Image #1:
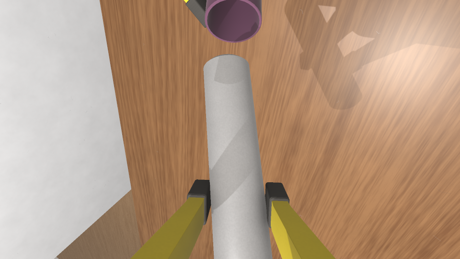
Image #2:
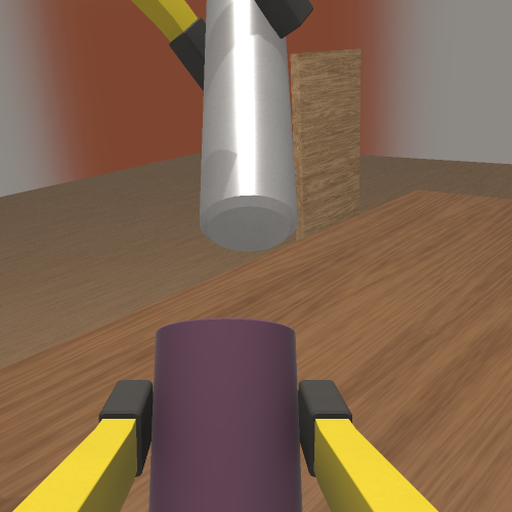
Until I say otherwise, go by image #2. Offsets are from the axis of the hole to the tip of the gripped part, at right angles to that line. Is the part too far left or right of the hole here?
right

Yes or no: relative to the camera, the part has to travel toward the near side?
Yes

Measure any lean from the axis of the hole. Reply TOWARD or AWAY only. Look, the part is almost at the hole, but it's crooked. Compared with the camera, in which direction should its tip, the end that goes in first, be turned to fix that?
AWAY

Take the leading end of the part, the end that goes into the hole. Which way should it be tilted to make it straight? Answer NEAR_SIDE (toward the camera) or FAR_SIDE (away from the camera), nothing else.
FAR_SIDE

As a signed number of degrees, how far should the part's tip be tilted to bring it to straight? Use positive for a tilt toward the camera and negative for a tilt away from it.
-10°
